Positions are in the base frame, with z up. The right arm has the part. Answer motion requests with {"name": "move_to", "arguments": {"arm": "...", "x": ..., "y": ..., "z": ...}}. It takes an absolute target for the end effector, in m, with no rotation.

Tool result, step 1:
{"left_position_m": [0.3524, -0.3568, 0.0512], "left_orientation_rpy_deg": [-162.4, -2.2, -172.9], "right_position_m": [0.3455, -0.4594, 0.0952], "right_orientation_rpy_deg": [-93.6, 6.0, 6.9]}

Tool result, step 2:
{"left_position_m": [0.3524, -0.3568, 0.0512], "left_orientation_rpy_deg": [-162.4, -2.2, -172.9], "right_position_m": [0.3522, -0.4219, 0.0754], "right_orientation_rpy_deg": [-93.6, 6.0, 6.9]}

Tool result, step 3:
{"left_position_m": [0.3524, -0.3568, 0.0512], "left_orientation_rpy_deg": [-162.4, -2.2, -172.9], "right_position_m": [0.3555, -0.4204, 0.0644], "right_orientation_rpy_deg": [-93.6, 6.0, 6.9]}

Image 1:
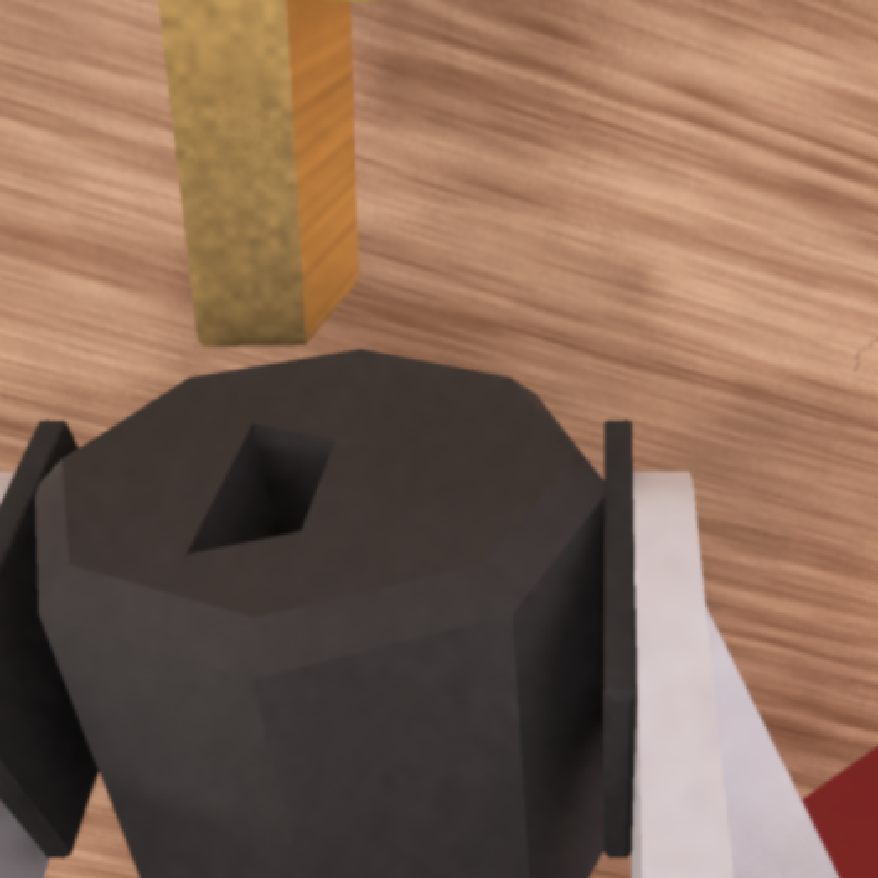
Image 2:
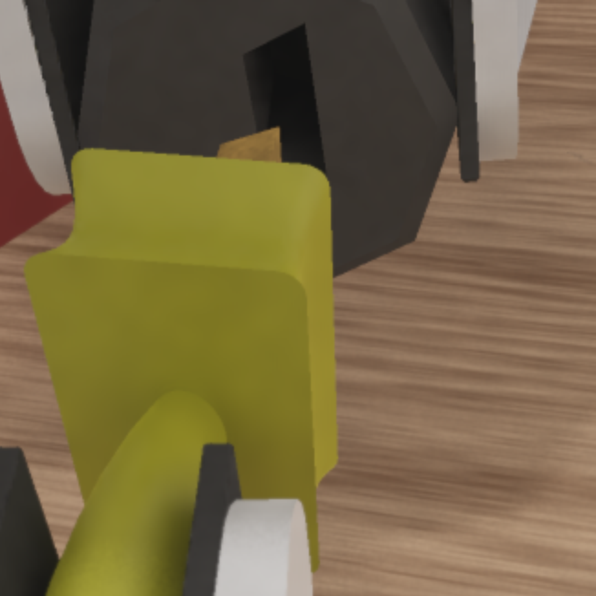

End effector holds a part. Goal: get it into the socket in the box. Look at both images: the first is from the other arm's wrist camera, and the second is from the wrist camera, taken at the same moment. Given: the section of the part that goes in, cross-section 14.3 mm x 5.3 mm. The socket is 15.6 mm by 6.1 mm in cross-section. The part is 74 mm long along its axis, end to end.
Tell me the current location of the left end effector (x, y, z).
[0.3524, -0.3568, 0.0512]
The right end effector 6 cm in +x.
{"name": "move_to", "arguments": {"arm": "right", "x": 0.4155, "y": -0.4204, "z": 0.0644}}
